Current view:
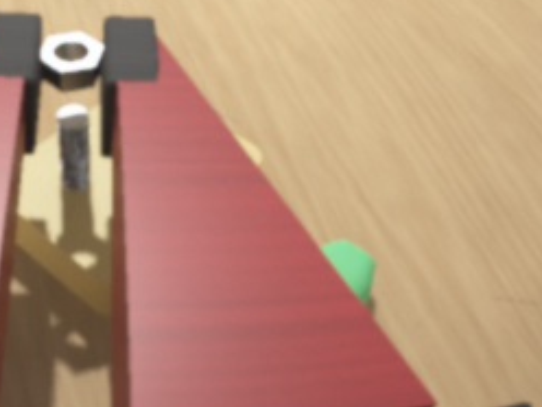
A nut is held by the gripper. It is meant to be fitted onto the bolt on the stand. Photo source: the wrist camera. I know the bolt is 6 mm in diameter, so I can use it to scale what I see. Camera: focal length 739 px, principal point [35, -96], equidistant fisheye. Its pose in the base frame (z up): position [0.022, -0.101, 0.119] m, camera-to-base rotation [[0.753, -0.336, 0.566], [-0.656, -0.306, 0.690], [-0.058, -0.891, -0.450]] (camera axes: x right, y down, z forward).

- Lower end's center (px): [71, 74]
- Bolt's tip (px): [73, 116]
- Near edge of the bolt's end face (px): [73, 127]
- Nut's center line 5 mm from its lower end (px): [71, 51]
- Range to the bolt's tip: 13.2 cm
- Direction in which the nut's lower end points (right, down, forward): [0.04, 0.90, 0.43]
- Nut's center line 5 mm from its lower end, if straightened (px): [70, 52]
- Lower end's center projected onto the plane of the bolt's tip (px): [72, 107]

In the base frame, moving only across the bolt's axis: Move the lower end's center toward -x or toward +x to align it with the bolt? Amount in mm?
1.6 mm -x

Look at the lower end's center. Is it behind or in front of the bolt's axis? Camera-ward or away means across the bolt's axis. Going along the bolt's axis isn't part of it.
Behind

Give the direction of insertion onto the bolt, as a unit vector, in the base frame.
[0.00, 0.00, -1.00]

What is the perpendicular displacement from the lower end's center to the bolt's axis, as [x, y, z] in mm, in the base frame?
[-1.6, -1.8, 0.0]

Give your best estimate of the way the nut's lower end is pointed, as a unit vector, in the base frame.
[-0.03, 0.00, -1.00]

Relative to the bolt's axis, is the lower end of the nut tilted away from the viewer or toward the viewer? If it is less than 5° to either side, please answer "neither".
neither
